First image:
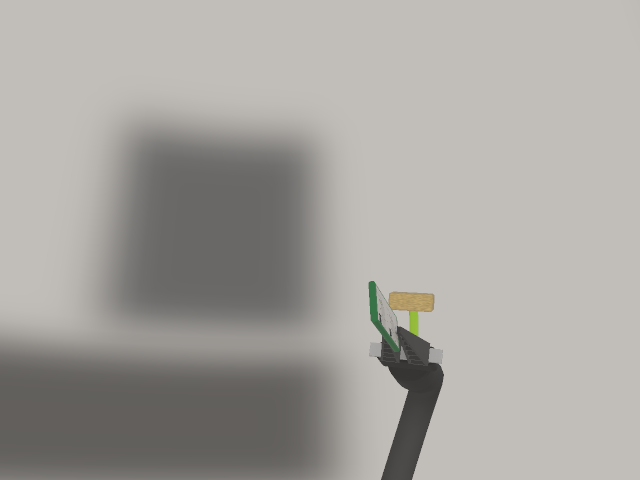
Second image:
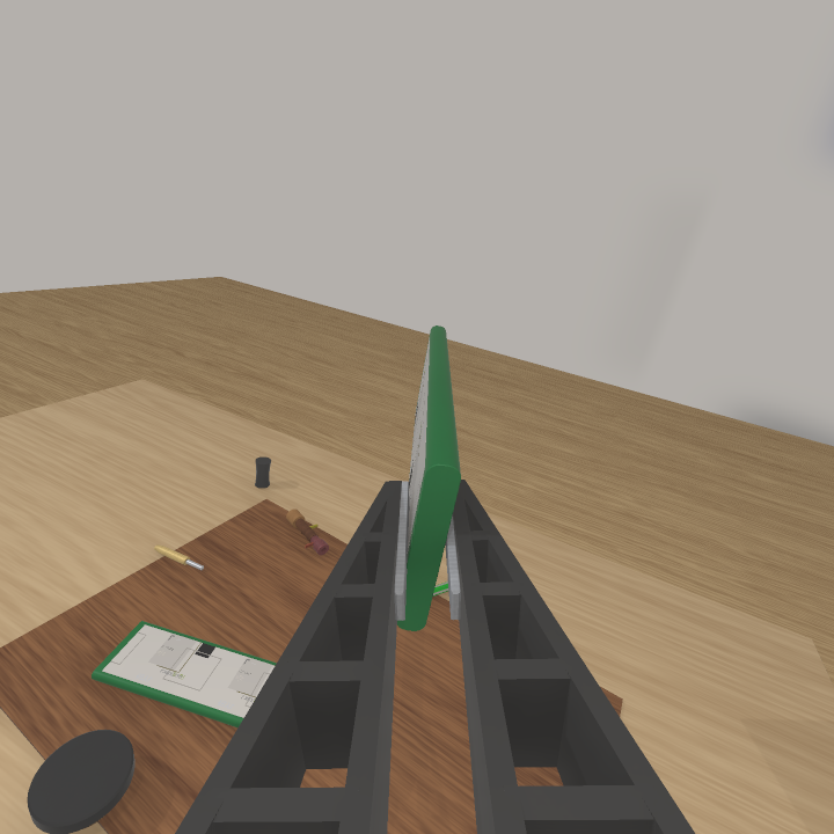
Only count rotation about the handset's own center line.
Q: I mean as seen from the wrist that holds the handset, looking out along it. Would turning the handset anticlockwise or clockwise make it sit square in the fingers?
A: Anticlockwise

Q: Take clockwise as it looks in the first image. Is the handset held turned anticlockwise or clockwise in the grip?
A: Anticlockwise

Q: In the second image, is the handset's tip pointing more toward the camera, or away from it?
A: Away

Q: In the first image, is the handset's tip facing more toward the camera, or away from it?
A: Toward

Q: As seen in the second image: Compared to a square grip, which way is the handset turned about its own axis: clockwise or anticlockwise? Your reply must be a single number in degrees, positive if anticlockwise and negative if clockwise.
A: -11

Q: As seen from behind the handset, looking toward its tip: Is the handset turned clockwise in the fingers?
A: Yes
